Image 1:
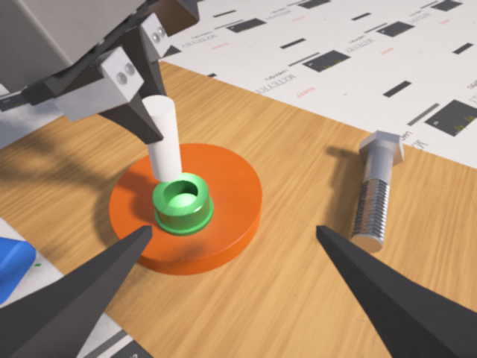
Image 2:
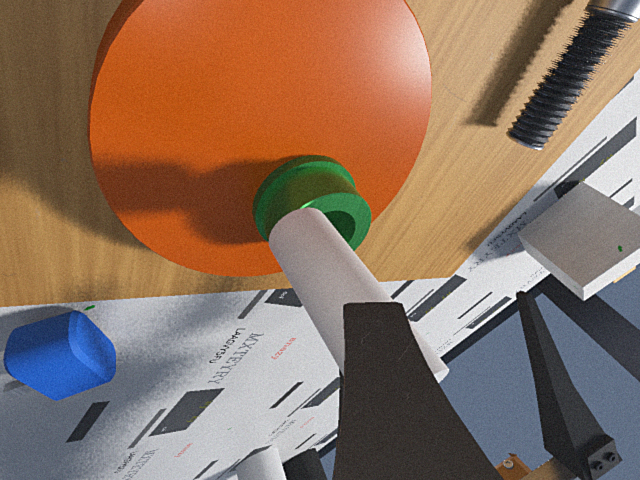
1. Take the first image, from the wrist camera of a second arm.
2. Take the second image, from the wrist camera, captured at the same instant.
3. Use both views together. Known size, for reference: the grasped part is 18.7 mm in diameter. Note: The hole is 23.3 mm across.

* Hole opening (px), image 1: (180, 192)
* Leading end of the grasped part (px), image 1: (167, 171)
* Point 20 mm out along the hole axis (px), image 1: (175, 171)
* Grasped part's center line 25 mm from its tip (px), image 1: (162, 143)
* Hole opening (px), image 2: (325, 237)
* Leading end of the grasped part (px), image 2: (298, 233)
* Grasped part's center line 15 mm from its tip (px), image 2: (322, 269)
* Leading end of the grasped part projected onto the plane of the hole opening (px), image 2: (291, 221)
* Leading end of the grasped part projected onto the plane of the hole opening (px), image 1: (169, 177)

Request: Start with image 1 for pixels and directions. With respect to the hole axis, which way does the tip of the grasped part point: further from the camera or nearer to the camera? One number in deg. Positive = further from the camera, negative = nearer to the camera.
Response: 2

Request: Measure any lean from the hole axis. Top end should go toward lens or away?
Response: away

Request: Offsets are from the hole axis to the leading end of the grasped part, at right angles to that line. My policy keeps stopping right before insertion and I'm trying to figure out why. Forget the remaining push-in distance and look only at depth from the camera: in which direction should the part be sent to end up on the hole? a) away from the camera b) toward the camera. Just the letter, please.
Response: b

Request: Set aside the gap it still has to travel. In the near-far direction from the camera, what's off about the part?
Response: It's too far from the camera.

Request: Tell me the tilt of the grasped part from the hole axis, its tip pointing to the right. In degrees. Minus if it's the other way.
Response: -4

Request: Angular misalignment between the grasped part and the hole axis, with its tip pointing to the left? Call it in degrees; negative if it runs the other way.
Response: 4

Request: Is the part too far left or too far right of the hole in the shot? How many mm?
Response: Left, 5 mm

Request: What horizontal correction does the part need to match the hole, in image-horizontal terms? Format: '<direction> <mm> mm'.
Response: right 5 mm

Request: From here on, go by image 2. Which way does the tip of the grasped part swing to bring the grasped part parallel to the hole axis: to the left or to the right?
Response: Right

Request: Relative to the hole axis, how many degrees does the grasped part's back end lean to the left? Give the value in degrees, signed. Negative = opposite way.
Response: -4
